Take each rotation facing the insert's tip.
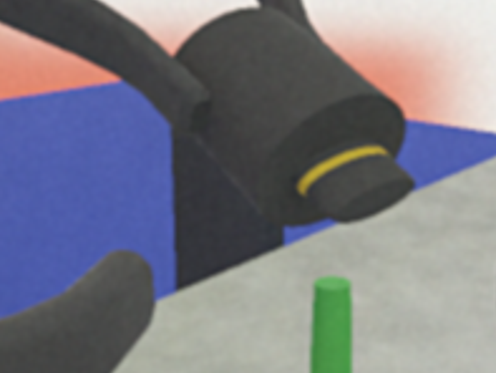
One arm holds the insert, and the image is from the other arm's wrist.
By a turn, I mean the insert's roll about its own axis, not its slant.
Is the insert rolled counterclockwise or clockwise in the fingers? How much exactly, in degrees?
Counterclockwise, 11°
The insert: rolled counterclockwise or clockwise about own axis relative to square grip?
Counterclockwise
